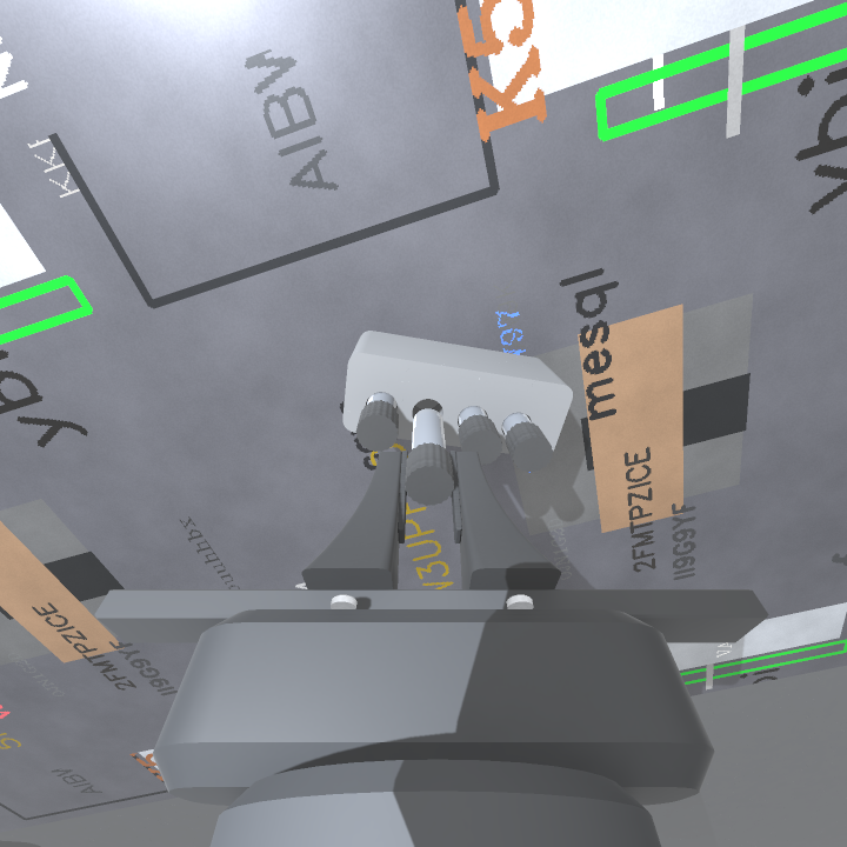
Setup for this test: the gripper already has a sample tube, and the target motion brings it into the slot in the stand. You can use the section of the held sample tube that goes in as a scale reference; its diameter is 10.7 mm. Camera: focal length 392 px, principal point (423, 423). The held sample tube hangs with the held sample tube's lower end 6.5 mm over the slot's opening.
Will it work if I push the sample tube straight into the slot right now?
Yes. It's lined up and straight, so guide it straight in.
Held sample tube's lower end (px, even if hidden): (428, 420)
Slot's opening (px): (427, 413)
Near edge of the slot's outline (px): (426, 399)
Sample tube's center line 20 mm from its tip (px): (428, 450)
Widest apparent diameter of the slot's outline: 31 px
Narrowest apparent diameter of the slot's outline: 28 px
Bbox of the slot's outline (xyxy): [412, 398, 443, 427]
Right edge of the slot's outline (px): (443, 411)
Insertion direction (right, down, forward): [-0.03, -0.43, 0.90]
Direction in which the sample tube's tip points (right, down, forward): [0.00, -0.47, 0.89]
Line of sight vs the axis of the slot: 24 deg
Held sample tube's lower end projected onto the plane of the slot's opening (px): (427, 413)
